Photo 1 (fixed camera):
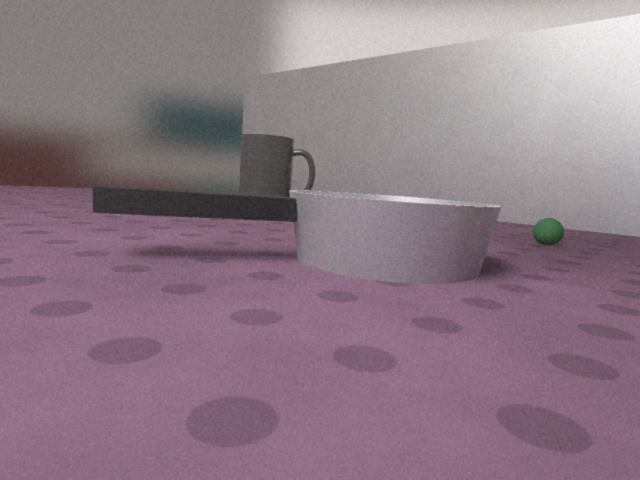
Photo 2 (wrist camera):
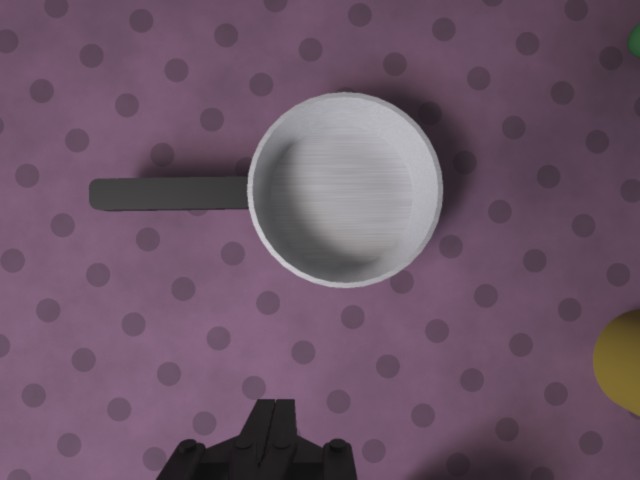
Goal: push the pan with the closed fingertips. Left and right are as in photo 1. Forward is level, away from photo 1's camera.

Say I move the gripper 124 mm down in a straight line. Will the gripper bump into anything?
No.
